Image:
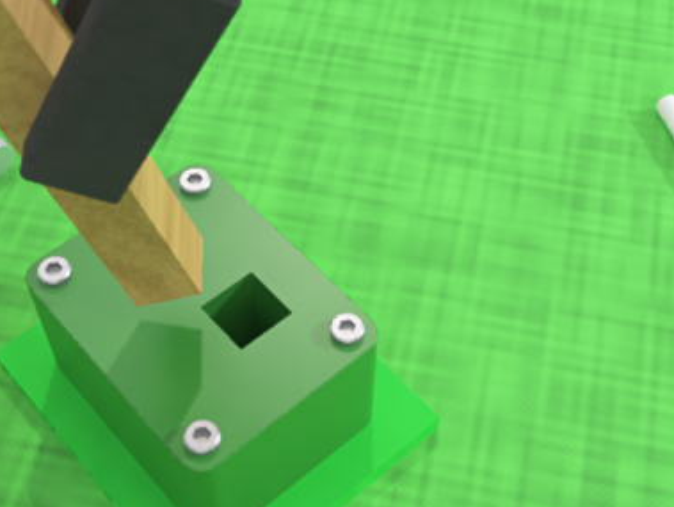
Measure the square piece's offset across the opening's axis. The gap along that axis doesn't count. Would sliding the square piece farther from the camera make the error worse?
Yes

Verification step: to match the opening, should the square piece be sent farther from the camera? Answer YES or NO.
NO

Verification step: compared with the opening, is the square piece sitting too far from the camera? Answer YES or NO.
YES

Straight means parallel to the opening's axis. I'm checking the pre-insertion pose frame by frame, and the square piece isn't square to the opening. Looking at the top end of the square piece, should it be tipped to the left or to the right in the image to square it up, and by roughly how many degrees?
To the right, about 16°

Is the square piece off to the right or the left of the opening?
It's off to the left.

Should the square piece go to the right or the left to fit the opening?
It should go to the right.

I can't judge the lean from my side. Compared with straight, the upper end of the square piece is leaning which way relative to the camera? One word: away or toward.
away
